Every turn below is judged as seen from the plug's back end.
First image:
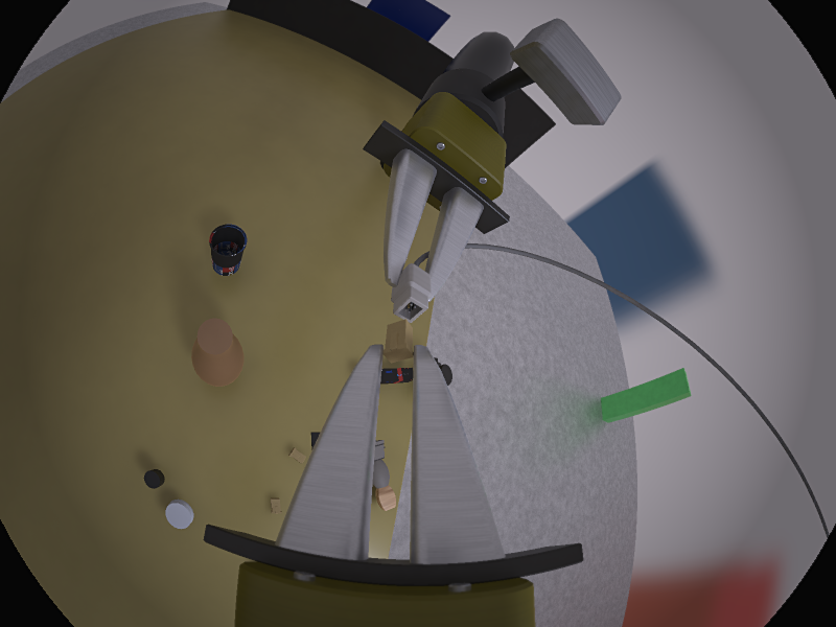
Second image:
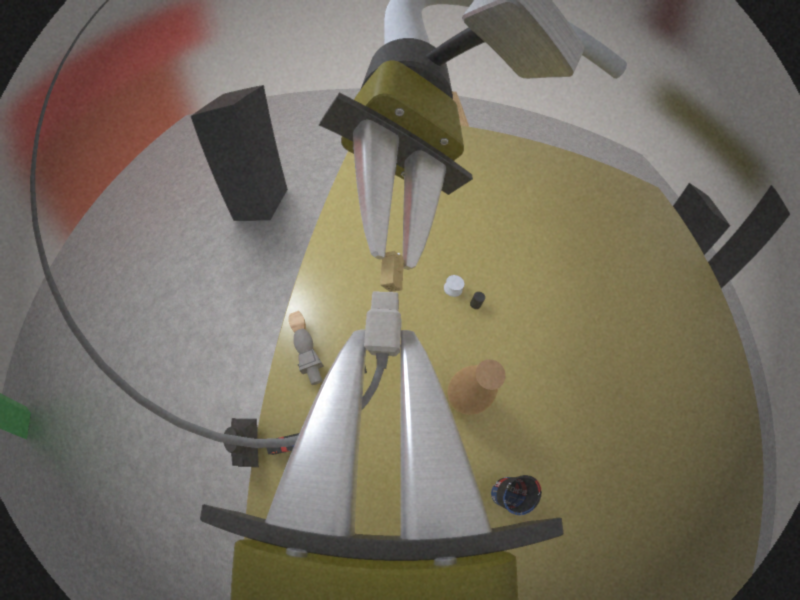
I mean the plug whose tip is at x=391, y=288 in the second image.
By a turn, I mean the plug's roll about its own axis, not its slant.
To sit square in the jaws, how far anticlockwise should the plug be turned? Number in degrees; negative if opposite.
-26

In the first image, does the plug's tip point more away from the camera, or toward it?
Away
